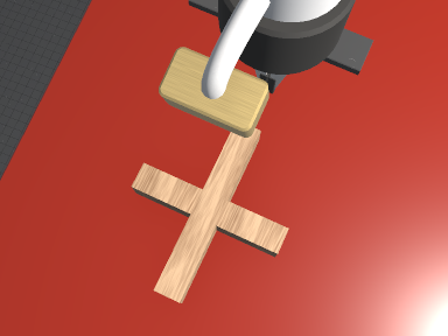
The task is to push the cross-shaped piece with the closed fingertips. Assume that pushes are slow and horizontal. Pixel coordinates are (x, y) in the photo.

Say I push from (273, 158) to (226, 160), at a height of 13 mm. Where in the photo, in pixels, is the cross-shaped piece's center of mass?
(209, 210)

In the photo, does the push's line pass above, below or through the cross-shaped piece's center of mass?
Above it

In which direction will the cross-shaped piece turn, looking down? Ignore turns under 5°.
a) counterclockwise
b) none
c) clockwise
a
